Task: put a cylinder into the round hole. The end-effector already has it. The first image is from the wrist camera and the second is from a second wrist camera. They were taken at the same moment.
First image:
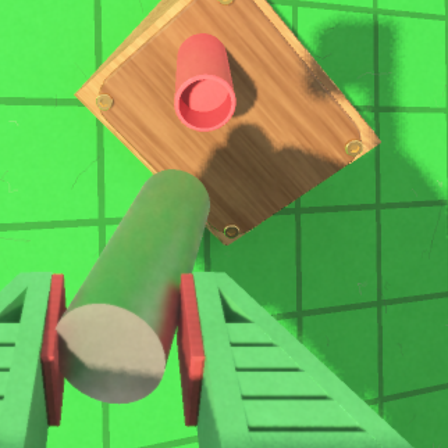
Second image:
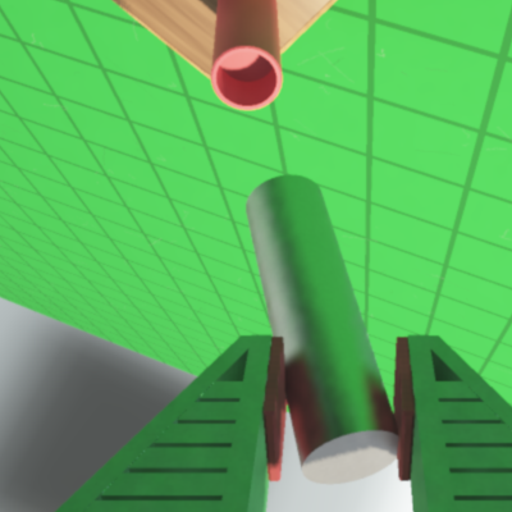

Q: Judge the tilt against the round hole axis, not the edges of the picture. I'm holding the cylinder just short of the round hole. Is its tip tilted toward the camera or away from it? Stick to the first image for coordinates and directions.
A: Away from the camera.
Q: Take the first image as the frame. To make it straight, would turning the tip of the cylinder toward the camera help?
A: Yes
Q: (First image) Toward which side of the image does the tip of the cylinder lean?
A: Right
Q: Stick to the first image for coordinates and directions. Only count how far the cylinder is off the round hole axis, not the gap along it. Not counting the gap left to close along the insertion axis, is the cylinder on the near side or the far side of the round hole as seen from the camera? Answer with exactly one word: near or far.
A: far
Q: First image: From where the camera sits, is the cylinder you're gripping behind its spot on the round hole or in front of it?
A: Behind
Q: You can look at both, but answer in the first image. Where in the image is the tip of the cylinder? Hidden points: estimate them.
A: [174, 203]
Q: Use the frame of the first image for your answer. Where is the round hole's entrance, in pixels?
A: [204, 104]
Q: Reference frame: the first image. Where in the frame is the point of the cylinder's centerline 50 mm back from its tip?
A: [110, 347]
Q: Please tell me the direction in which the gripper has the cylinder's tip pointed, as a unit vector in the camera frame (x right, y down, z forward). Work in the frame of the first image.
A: [0.24, -0.32, 0.92]
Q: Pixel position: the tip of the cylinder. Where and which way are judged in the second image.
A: [284, 203]
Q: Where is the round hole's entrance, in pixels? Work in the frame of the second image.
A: [246, 79]
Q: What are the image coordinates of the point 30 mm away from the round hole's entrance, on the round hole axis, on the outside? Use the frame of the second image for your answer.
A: [246, 145]
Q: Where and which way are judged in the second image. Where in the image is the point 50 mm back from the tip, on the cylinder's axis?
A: [350, 447]
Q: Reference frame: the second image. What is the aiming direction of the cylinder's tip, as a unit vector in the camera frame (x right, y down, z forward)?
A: [-0.24, -0.70, 0.67]
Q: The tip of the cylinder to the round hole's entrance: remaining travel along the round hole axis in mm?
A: 54 mm
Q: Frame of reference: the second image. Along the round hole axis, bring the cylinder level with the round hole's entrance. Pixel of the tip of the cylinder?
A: [276, 72]
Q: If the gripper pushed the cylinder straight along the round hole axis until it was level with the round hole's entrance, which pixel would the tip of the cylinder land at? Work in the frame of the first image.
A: [178, 108]
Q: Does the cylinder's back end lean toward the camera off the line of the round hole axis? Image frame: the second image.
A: No
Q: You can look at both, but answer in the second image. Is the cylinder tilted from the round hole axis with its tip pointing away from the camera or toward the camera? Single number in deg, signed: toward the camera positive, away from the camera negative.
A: +8
